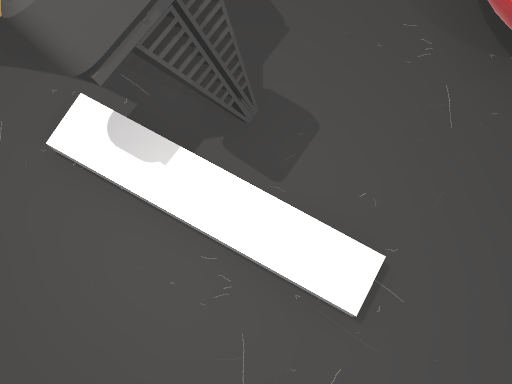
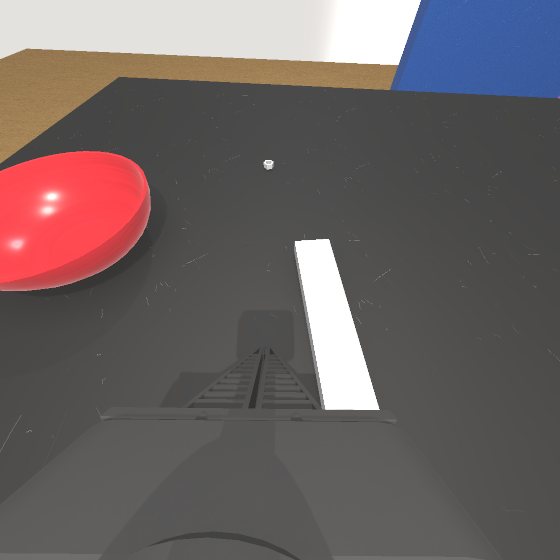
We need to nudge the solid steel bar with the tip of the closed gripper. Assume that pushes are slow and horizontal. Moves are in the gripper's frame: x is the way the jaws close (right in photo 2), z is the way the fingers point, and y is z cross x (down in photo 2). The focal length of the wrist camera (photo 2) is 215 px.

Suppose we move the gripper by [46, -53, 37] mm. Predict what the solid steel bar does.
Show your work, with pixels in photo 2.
The push goes from [265, 349] to [316, 281].
In photo 2, it goes mostly up.
The center of mass is at [332, 336].
The push's line passes left of the center of mass.
Pushing up, left of the center of mass, turns it clockwise.
Answer: It slides, and turns clockwise by about 10° (seen from above).
